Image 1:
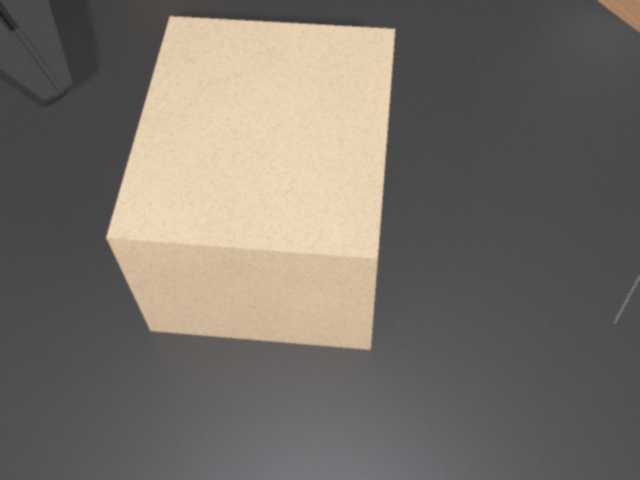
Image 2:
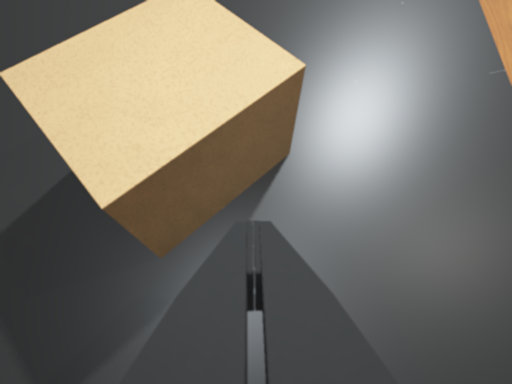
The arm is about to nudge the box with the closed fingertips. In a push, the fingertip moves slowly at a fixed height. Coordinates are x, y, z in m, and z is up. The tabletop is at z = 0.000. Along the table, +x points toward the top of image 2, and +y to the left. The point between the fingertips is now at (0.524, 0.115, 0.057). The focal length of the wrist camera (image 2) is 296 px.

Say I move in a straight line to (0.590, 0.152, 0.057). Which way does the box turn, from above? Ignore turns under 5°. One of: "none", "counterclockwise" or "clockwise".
none

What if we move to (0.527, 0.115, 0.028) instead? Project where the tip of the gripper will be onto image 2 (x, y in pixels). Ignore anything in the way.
(253, 251)

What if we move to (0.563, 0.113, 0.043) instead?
(256, 168)

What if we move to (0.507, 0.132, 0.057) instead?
(202, 284)

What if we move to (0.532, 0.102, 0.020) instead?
(278, 245)
